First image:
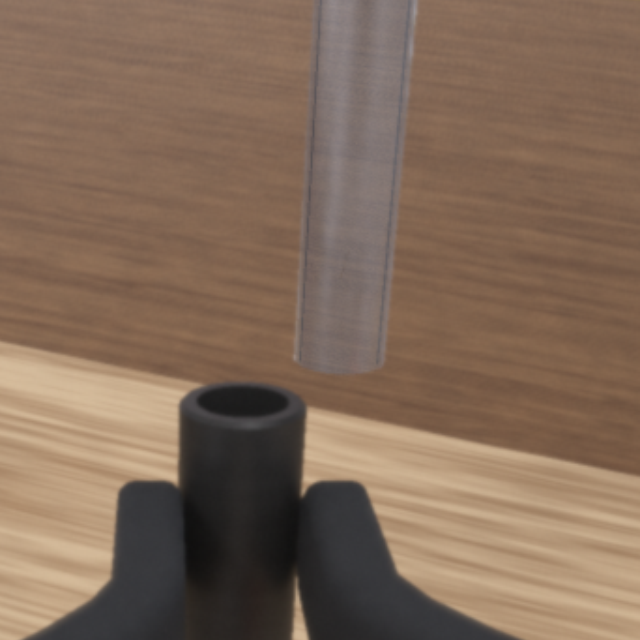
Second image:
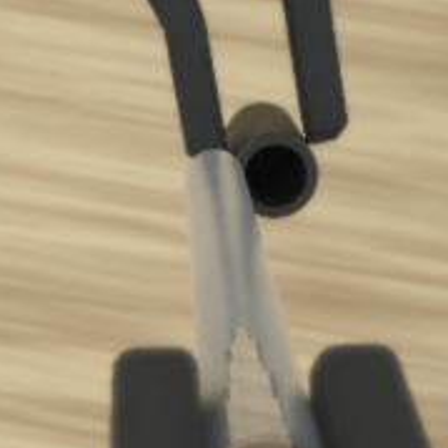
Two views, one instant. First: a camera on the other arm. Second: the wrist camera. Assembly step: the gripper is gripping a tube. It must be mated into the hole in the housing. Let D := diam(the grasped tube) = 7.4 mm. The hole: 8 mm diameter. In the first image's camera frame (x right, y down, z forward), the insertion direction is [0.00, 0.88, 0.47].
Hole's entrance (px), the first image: (242, 401)
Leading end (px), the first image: (338, 359)
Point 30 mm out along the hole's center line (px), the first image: (256, 15)
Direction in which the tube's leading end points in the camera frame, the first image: [0.00, 0.88, 0.47]
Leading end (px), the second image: (214, 179)
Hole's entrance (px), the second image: (275, 176)
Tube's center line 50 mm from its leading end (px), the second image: (228, 263)
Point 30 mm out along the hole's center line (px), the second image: (292, 219)
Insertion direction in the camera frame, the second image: [0.02, -0.33, 0.94]
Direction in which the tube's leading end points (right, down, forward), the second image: [0.02, -0.33, 0.94]
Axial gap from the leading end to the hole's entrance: 4.3 mm
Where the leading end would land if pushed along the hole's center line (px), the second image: (213, 173)
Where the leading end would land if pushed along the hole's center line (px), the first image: (335, 408)
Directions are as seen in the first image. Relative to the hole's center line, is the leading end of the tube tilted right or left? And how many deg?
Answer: 0.0°
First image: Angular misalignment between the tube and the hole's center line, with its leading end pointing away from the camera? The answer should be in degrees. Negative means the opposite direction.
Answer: 0.0
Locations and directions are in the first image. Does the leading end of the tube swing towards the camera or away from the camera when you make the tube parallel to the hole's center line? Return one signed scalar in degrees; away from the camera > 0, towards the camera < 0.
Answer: 0.0
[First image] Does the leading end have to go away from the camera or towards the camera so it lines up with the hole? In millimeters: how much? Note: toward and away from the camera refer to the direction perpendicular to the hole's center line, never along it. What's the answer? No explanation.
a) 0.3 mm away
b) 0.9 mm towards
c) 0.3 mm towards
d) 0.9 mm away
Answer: d
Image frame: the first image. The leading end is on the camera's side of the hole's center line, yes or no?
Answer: Yes
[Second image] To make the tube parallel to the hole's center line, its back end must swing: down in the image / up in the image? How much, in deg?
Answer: 0.0°
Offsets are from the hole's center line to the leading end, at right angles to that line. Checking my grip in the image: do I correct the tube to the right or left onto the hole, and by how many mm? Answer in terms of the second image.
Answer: Right, 7.9 mm
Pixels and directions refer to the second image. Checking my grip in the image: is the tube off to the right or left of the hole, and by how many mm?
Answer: Left, 7.9 mm
